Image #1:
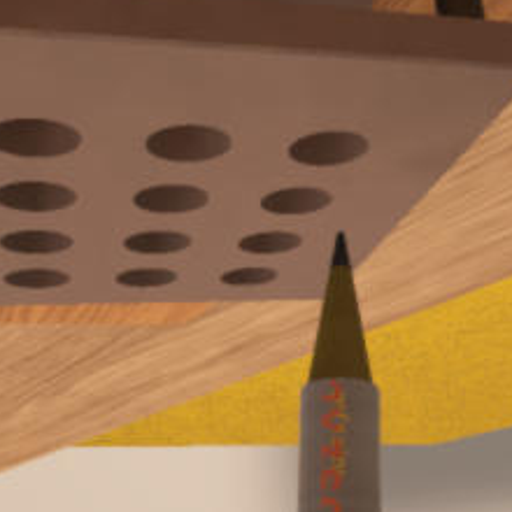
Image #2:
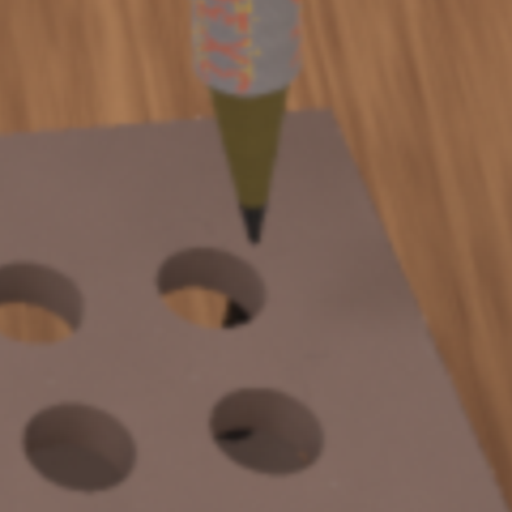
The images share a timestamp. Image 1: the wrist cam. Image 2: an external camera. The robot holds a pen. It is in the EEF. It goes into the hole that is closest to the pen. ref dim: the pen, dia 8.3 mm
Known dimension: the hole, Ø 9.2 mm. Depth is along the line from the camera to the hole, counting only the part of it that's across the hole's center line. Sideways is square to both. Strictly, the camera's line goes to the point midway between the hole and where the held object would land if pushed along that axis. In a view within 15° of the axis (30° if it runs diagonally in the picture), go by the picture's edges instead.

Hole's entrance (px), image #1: [328, 149]
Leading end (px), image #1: [340, 233]
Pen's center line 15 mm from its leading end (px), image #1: [340, 356]
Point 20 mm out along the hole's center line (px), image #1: [346, 320]
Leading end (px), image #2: [254, 241]
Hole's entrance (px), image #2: [211, 287]
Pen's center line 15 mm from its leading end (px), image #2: [248, 100]
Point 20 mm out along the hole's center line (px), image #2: [247, 122]
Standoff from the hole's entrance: 0.9 cm
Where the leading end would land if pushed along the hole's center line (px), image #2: [237, 313]
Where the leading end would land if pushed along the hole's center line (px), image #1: [333, 160]
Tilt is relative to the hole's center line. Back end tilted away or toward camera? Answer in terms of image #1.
toward
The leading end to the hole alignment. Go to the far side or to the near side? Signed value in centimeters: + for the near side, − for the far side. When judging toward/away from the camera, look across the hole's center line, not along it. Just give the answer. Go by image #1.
0.3
